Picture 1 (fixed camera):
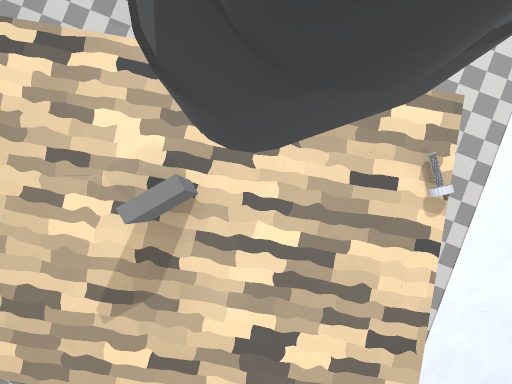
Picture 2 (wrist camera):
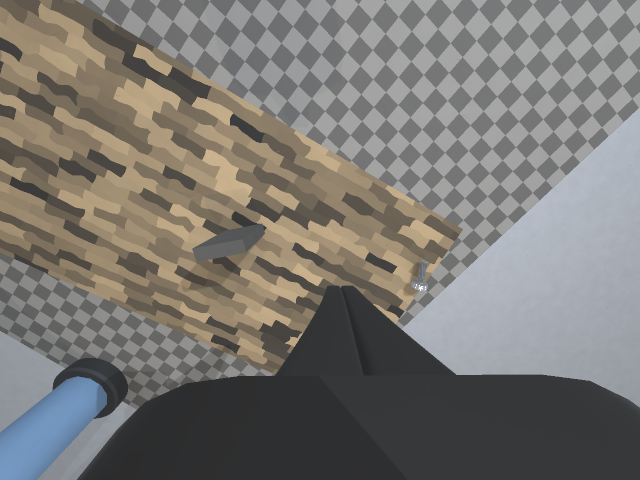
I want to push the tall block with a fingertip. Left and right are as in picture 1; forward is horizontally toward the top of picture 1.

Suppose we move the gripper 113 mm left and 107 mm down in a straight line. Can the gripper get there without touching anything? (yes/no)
yes
